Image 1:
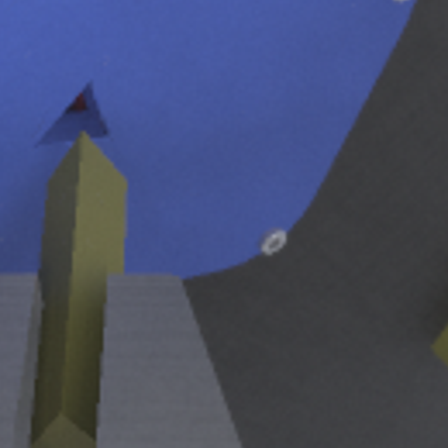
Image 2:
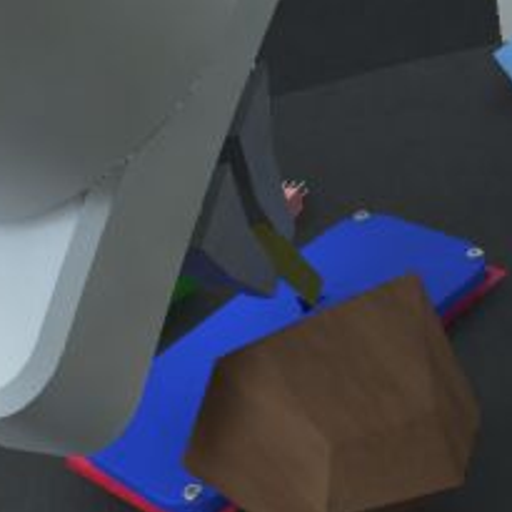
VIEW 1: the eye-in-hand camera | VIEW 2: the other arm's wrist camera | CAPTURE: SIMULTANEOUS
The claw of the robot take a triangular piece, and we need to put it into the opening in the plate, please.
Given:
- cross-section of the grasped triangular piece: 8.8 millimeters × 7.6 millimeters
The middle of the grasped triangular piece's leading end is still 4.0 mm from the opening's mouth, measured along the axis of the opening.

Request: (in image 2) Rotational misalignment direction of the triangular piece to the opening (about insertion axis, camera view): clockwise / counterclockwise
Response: counterclockwise
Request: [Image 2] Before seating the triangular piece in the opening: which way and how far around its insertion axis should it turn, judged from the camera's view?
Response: clockwise 19°
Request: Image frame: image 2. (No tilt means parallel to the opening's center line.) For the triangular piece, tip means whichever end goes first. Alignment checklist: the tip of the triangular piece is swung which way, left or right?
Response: right
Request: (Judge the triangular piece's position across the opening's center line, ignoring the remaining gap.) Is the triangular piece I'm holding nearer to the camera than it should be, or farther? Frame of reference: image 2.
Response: It's nearer than it should be.
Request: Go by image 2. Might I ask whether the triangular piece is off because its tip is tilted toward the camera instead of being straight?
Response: No
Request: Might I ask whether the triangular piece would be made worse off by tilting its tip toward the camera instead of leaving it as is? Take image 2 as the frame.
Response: No
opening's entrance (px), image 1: [78, 123]
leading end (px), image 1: [85, 164]
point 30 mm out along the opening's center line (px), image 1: [222, 322]
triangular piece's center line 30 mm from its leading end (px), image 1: [69, 397]
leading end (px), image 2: [311, 293]
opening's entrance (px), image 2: [309, 302]
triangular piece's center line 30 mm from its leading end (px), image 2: [263, 243]
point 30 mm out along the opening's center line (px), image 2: [289, 209]
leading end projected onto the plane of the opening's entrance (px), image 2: [314, 305]
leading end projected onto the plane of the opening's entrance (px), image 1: [69, 140]
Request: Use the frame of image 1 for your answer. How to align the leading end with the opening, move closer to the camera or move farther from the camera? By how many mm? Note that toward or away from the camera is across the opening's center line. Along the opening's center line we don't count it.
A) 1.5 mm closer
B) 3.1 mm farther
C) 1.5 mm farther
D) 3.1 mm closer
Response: A
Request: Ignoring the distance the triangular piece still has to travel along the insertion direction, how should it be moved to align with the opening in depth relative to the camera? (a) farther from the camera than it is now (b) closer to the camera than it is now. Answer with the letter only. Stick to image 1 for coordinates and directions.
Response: b
